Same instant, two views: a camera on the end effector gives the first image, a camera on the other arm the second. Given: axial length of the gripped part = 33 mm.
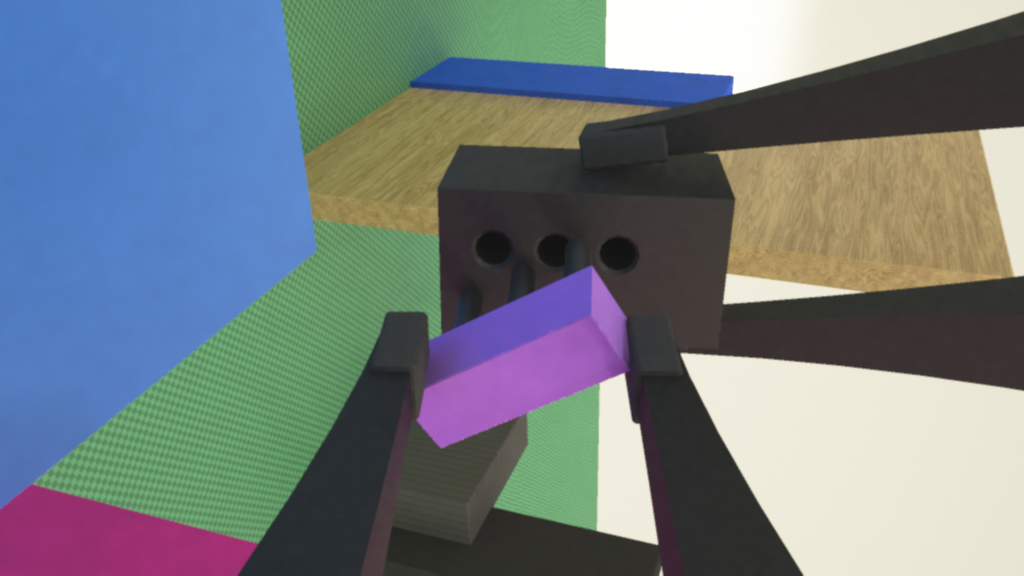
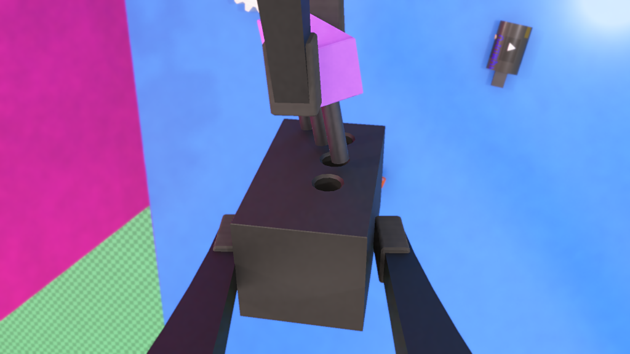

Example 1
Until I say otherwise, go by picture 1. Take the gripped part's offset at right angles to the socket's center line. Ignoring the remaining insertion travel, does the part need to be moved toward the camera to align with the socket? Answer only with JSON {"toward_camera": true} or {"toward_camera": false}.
{"toward_camera": true}
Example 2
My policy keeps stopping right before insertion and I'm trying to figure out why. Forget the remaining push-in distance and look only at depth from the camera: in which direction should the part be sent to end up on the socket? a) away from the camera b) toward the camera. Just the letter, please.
b
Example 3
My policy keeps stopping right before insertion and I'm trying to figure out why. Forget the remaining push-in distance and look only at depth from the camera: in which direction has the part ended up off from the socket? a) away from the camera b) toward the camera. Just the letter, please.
a
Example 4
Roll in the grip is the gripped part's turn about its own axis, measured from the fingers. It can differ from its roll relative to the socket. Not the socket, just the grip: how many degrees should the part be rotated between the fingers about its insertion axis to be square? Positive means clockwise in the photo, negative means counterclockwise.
32°
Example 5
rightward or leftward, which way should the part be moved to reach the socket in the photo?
rightward
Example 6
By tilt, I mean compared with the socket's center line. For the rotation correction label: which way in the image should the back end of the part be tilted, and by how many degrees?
Left, 2°
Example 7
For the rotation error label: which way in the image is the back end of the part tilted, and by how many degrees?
Right, 2°
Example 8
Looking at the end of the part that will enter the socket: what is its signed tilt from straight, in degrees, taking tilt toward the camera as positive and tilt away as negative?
9°
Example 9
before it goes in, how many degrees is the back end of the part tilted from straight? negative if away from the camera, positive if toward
-9°
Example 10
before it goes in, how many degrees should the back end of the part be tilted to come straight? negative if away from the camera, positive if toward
+9°
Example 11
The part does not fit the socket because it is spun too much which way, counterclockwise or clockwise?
counterclockwise
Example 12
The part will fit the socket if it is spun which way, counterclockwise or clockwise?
clockwise
